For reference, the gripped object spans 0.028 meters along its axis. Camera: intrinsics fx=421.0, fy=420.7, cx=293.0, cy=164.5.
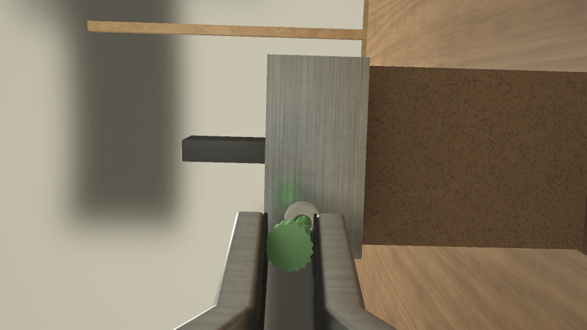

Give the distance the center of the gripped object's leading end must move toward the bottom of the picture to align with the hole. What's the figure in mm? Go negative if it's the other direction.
2
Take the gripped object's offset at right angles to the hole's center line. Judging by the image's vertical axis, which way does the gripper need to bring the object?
Down
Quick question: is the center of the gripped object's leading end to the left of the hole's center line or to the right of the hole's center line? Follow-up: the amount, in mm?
0 mm
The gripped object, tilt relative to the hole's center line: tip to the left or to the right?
Right
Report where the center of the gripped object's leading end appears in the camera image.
(303, 222)
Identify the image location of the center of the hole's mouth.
(303, 223)
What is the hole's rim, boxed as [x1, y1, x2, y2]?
[293, 215, 312, 232]
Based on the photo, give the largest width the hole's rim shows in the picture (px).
18 px
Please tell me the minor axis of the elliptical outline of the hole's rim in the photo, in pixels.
18 px
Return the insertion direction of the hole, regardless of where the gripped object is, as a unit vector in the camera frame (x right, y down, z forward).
[-0.01, -0.08, 1.00]
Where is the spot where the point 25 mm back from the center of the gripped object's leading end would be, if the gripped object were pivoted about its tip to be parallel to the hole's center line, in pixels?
(307, 245)
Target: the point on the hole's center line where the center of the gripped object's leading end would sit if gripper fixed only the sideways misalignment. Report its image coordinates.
(303, 228)
